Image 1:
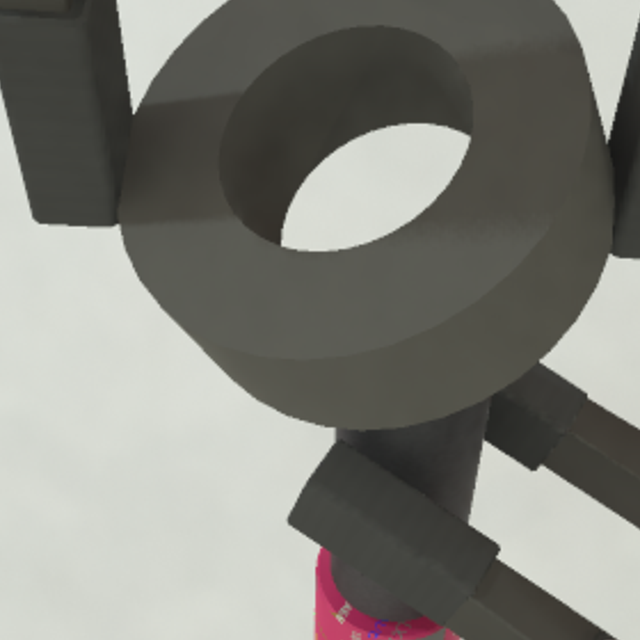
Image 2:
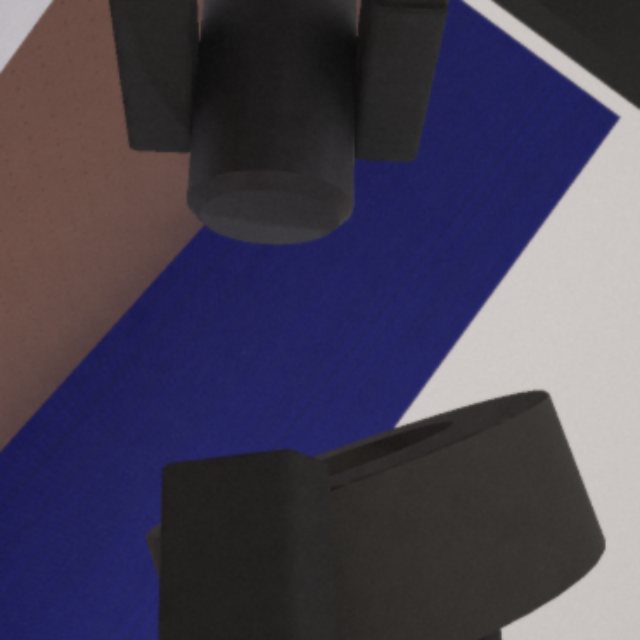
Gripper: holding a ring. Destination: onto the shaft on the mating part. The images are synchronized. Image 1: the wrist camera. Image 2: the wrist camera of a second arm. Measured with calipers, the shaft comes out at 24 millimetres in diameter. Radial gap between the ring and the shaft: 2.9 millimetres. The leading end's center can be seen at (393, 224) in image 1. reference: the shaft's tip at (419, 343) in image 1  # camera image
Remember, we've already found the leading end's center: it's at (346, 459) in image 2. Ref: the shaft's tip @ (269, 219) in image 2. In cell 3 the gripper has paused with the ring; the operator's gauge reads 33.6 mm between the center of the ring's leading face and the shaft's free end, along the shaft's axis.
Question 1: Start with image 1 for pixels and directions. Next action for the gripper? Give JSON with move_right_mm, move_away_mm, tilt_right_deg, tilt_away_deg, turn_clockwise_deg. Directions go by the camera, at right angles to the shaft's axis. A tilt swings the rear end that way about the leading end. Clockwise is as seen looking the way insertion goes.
{"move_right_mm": 4.9, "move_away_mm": 10.6, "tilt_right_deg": 19, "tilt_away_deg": 16, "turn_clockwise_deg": 0}
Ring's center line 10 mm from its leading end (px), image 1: (368, 179)
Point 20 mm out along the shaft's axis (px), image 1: (429, 247)
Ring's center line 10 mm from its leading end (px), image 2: (372, 533)
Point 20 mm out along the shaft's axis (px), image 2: (262, 354)
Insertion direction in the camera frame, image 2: [0.03, -0.94, 0.35]
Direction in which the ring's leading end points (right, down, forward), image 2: [-0.33, -0.93, 0.13]
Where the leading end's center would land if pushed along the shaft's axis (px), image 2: (350, 223)
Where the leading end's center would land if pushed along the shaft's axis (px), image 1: (380, 395)
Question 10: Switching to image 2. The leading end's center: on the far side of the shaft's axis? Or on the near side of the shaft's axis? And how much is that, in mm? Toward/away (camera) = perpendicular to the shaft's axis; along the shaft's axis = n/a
0.6 mm to the far side
